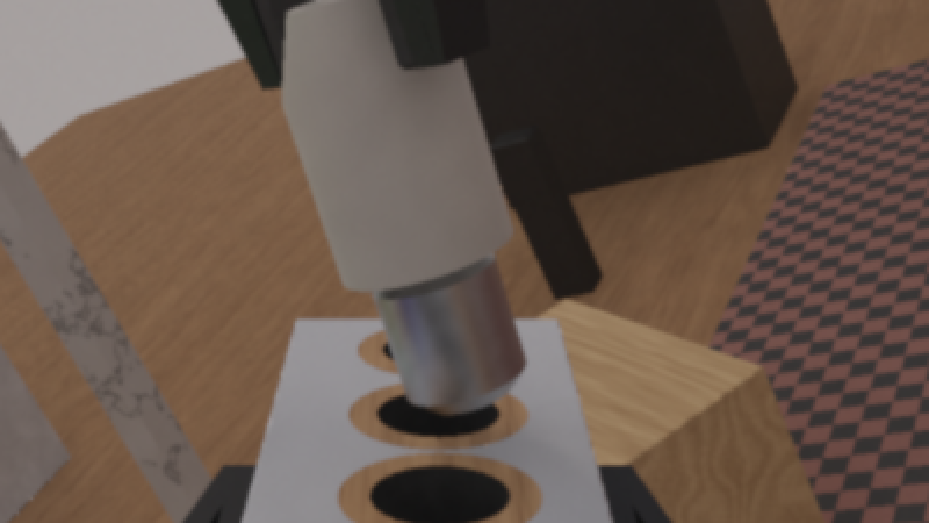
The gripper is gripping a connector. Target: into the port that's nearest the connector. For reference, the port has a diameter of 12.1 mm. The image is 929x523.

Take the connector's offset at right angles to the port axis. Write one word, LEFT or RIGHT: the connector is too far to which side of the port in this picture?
RIGHT
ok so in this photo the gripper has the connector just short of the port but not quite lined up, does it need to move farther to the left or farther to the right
farther to the left
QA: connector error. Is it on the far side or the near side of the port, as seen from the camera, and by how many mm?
Near side, 5.5 mm
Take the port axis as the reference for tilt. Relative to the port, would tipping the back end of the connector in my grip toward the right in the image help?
Yes
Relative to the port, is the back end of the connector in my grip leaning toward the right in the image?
No
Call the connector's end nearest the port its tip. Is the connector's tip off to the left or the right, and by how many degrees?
The right, 17.1°
